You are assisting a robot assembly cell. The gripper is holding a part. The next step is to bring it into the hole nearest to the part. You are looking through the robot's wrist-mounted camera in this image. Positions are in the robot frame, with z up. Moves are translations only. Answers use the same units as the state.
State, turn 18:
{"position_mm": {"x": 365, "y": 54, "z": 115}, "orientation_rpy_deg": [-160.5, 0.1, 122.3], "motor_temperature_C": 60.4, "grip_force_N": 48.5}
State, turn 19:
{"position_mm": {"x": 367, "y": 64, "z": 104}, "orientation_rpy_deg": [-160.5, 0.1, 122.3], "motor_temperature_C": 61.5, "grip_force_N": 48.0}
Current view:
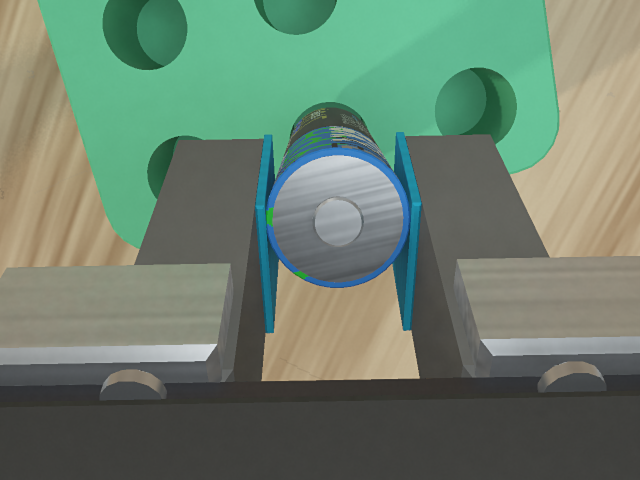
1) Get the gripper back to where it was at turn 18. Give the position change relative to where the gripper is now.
{"x": -2, "y": -10, "z": 11}
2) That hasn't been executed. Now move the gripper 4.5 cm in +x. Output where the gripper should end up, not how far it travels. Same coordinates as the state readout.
{"x": 412, "y": 64, "z": 104}
